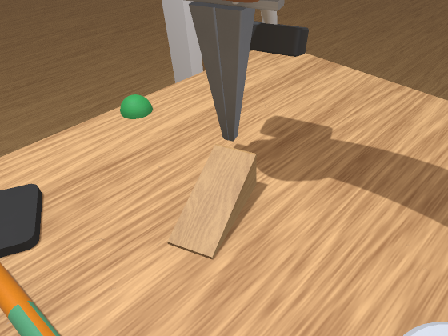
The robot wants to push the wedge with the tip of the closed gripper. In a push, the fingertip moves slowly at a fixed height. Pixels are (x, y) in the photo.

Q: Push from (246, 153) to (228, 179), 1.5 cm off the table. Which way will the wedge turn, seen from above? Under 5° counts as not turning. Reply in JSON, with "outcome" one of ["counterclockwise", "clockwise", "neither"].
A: {"outcome": "neither"}
